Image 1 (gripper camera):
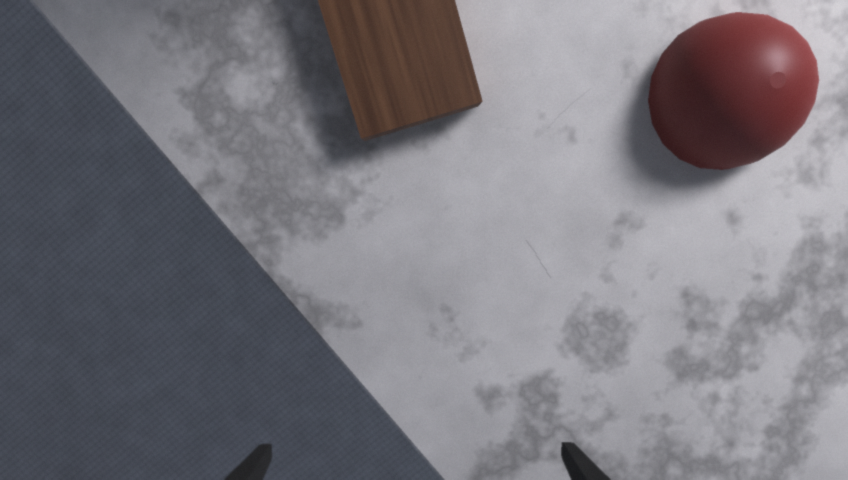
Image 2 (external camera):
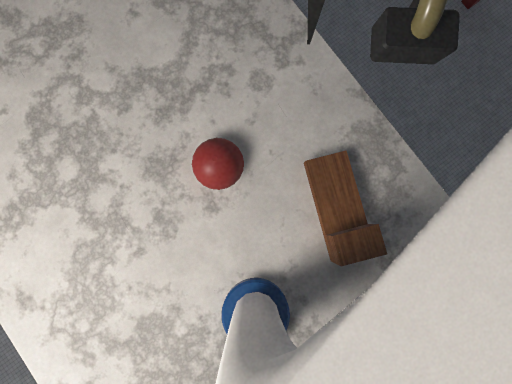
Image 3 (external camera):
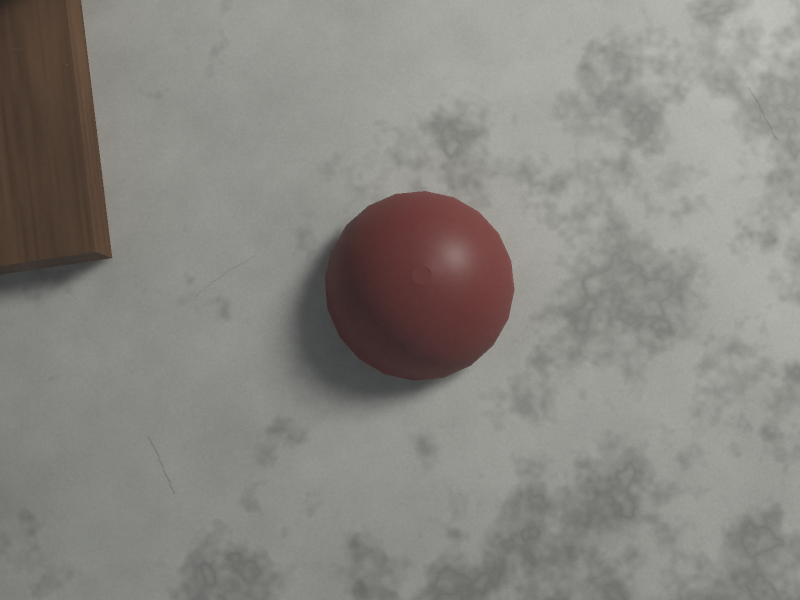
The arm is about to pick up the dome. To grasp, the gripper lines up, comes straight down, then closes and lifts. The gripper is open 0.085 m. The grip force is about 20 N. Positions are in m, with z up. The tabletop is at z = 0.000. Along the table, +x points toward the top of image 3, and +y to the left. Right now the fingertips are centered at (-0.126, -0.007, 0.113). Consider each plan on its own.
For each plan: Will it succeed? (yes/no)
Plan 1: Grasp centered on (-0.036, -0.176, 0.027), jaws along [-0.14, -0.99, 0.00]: no
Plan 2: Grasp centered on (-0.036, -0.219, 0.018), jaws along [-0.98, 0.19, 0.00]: no
